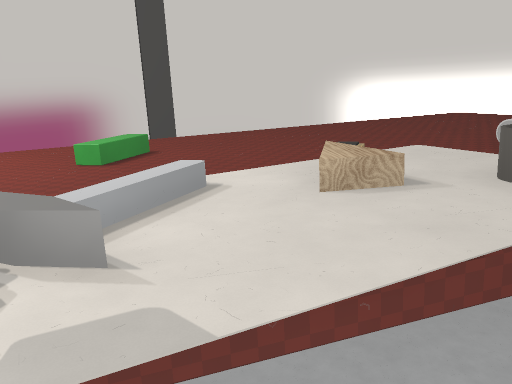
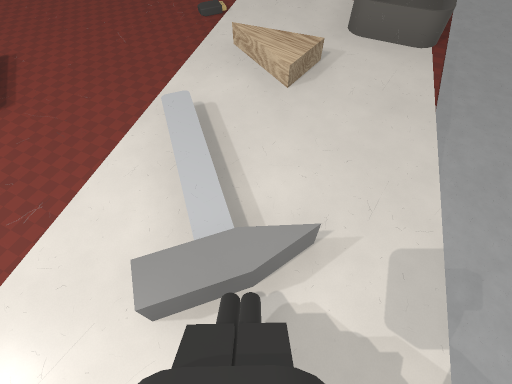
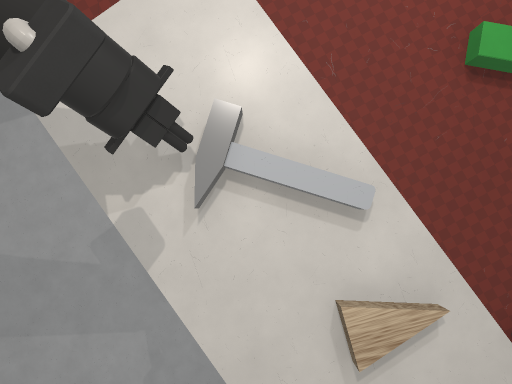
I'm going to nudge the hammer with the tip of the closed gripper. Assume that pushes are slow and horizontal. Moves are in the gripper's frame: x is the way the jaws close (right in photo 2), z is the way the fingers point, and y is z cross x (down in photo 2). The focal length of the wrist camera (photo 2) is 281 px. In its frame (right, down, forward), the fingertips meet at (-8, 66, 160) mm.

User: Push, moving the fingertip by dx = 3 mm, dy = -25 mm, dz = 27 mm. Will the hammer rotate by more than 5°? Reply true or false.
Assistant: true

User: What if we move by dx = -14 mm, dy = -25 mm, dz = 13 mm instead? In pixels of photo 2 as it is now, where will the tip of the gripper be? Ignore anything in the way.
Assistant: (216, 256)

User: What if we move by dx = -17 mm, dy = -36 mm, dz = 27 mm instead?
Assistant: (214, 231)
